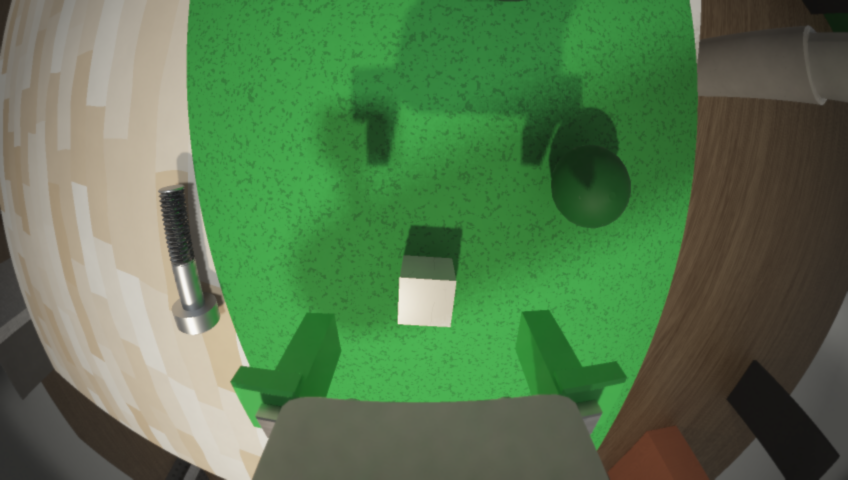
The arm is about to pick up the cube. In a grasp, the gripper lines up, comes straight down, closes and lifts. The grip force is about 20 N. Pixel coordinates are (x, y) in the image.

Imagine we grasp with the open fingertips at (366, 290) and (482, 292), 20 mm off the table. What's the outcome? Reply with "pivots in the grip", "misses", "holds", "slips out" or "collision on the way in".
holds
